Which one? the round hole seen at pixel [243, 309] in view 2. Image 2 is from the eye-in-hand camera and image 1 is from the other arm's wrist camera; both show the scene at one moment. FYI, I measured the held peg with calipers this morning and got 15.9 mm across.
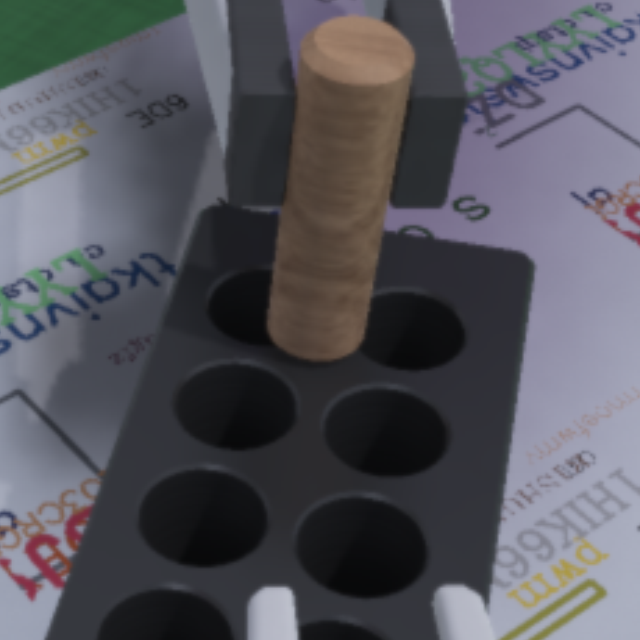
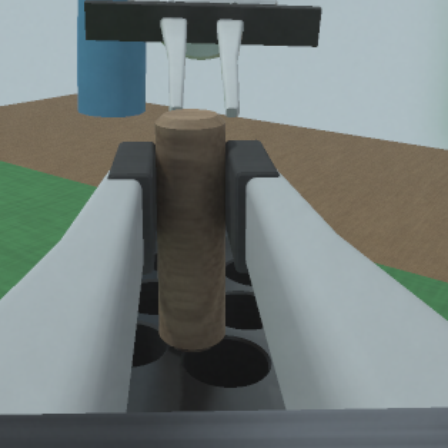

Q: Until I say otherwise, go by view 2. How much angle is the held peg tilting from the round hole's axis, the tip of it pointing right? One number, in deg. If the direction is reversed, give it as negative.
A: +2
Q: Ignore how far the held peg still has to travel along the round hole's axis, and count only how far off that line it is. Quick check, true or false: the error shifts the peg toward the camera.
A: True
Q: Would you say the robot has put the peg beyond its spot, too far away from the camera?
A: No
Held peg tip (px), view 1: (314, 335)
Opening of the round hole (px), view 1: (236, 403)
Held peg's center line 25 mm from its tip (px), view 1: (332, 213)
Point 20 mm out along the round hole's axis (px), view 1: (241, 308)
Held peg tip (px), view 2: (192, 337)
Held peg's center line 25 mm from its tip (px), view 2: (191, 239)
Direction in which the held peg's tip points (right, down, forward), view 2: [0.01, 0.98, 0.18]
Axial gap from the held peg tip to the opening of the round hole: 0.4 mm
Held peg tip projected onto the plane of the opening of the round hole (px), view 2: (192, 339)
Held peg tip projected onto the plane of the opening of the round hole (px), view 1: (314, 336)
